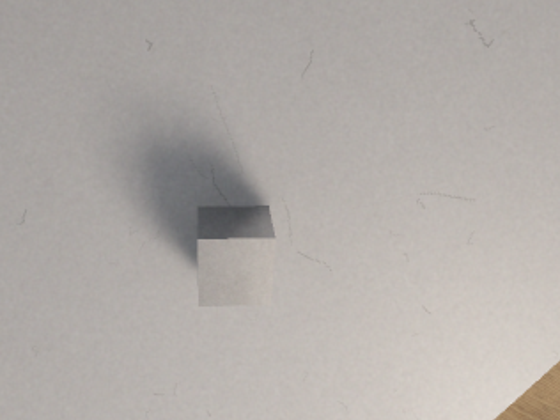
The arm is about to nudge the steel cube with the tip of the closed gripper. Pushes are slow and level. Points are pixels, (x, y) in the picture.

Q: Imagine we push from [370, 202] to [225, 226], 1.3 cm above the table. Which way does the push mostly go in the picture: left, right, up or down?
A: left

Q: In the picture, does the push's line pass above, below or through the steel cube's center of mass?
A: Above it

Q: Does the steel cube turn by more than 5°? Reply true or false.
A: true
